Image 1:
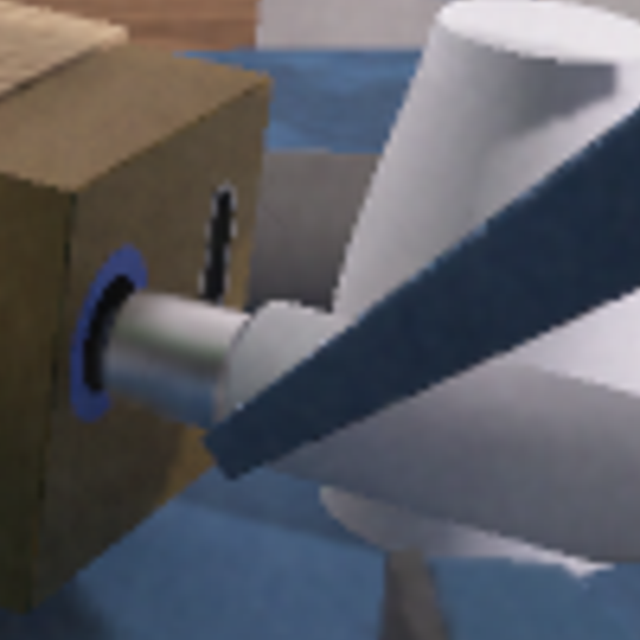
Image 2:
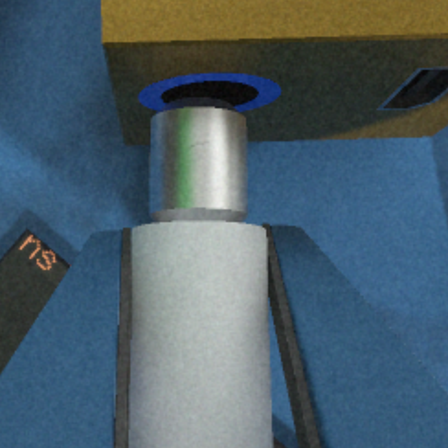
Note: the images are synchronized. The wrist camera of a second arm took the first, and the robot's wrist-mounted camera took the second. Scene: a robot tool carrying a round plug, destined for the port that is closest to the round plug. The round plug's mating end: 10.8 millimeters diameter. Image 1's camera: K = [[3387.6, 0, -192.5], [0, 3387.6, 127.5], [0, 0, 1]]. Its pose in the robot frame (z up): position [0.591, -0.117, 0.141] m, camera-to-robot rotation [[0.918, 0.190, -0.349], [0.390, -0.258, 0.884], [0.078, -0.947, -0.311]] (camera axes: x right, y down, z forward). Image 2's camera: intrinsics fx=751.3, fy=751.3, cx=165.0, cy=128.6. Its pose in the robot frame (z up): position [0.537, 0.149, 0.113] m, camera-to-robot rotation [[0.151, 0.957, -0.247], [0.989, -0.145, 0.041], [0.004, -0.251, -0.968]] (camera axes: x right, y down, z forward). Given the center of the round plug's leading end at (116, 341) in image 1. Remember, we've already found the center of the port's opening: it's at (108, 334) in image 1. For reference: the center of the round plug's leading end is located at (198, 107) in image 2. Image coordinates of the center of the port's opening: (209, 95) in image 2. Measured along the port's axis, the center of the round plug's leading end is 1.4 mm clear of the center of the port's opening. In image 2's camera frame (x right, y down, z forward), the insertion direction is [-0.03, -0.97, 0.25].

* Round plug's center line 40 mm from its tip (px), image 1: (540, 458)
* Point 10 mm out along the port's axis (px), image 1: (210, 361)
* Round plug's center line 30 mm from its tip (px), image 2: (199, 386)
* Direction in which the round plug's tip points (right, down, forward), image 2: [0.01, -0.96, 0.27]
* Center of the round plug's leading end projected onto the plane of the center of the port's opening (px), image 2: (197, 95)
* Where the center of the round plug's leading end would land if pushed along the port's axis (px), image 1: (102, 337)
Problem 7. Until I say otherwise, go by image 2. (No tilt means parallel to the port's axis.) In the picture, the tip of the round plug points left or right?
right
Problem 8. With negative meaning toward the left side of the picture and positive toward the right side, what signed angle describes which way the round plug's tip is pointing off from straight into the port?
+2.1°
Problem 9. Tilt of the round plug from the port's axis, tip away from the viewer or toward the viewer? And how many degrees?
Away, 1.0°
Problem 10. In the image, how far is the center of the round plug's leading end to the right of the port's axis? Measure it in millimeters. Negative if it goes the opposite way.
-1.3
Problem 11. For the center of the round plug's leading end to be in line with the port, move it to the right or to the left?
Right
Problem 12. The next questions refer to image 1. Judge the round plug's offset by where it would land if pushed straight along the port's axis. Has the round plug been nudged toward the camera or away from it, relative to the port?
Toward it
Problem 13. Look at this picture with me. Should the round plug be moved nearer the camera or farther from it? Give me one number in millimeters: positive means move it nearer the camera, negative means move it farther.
-1.2 mm
